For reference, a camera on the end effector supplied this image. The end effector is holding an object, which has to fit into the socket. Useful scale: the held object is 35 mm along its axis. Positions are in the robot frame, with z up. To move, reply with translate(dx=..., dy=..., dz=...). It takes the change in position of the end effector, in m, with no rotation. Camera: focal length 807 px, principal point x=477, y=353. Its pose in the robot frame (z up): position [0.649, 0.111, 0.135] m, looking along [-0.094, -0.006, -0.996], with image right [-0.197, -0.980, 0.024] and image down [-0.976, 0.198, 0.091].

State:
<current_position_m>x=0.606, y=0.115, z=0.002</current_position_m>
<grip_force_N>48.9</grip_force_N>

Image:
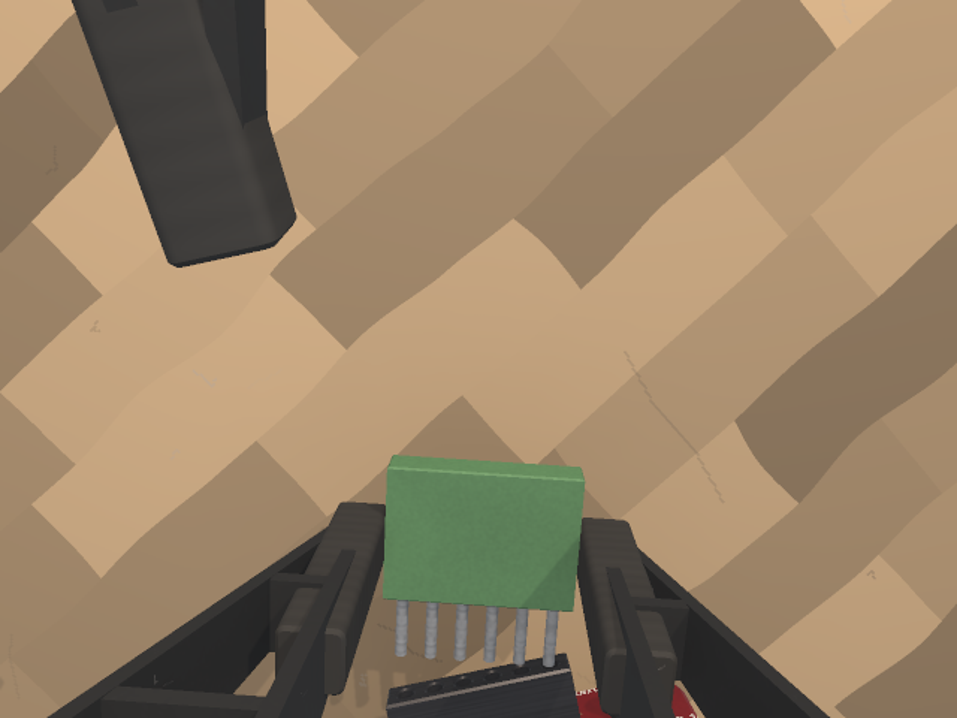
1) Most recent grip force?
48.9 N
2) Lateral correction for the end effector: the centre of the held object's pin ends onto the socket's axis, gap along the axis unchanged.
translate(dx=0.000, dy=0.000, dz=0.000)
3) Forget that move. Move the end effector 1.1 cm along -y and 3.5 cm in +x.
translate(dx=0.035, dy=-0.011, dz=0.000)
